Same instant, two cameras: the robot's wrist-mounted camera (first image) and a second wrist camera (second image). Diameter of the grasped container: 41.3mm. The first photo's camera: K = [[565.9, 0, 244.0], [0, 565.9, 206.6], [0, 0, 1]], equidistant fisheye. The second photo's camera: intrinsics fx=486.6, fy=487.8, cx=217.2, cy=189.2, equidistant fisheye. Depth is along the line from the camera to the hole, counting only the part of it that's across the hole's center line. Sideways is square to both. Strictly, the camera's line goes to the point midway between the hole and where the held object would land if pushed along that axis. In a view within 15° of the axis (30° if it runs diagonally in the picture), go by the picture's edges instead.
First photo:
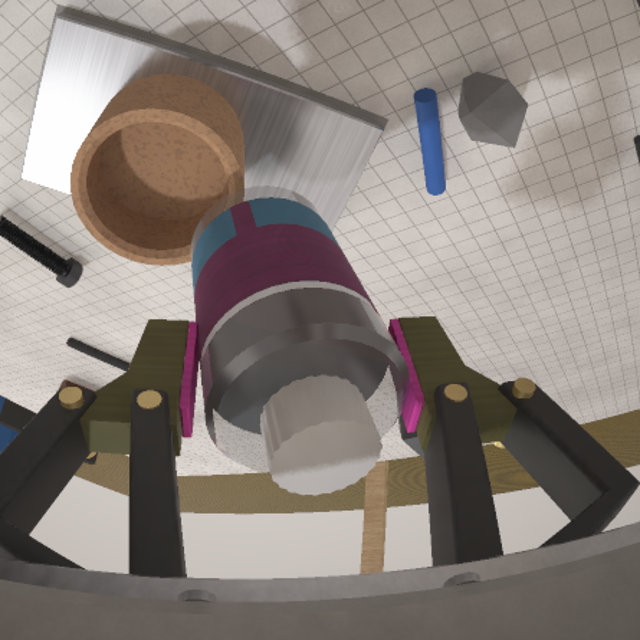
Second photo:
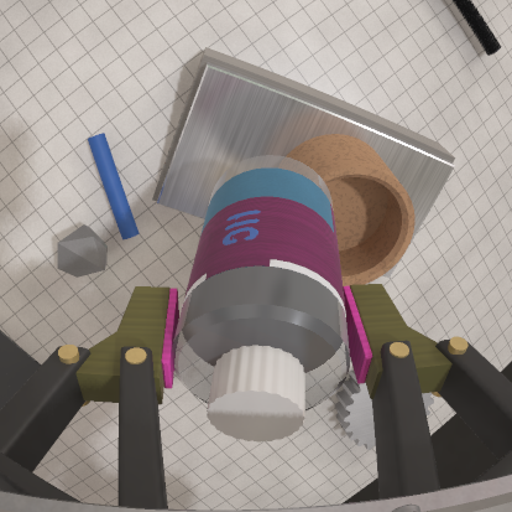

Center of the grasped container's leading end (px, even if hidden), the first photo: [260, 248]
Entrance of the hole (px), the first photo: [155, 192]
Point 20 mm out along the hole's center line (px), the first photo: [145, 227]
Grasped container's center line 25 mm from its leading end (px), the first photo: [274, 293]
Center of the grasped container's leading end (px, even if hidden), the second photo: [271, 207]
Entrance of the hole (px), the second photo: [349, 232]
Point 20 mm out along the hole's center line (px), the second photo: [362, 262]
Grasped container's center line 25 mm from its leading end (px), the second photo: [268, 252]
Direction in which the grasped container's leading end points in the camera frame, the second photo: [0.12, -0.51, 0.85]
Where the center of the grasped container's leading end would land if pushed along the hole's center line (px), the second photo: [269, 197]
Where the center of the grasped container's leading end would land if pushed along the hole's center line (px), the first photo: [259, 234]

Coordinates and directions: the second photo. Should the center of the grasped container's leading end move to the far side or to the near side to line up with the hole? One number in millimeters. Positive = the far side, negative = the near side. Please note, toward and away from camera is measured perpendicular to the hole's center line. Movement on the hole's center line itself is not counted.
25.1

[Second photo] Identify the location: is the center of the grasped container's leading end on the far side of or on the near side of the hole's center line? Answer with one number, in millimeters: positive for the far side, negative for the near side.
-25.1

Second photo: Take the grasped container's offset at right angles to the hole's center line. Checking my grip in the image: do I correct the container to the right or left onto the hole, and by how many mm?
Right, 23.4 mm

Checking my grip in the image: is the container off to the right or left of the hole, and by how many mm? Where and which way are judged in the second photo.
Left, 23.4 mm

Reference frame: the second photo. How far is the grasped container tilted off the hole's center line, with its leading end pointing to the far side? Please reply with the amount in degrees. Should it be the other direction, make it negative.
-2.6

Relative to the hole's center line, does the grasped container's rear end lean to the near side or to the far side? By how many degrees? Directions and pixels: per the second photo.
2.6° to the far side

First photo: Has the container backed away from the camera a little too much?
Yes

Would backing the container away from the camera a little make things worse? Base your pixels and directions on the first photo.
Yes
